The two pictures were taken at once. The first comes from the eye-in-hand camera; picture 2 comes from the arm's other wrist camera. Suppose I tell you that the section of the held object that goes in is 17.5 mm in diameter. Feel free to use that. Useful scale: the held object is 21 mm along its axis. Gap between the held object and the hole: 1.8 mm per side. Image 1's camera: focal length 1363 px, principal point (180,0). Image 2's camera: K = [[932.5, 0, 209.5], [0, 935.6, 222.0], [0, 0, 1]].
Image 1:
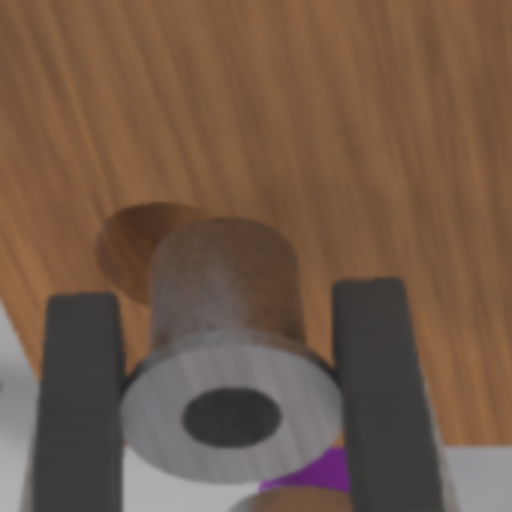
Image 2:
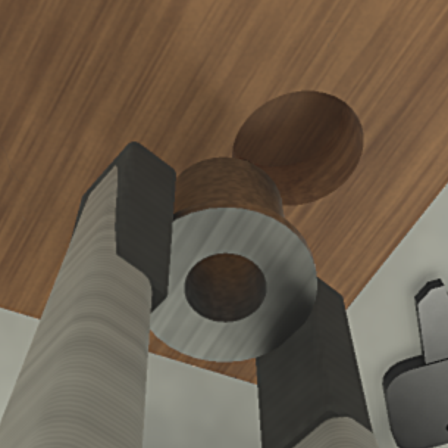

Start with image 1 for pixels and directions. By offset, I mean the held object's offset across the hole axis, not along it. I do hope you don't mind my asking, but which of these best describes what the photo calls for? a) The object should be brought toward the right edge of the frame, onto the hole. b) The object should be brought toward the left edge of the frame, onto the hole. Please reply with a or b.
b
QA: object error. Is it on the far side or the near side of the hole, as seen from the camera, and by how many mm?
Near side, 12.3 mm
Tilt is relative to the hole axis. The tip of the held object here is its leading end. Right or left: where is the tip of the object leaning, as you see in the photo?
left
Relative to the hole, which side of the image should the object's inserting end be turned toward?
Right
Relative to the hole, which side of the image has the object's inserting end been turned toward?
Left
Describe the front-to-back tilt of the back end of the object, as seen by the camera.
Leaning toward the camera
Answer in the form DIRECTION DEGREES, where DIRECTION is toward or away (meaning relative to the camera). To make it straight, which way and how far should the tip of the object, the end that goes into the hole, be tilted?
toward 2
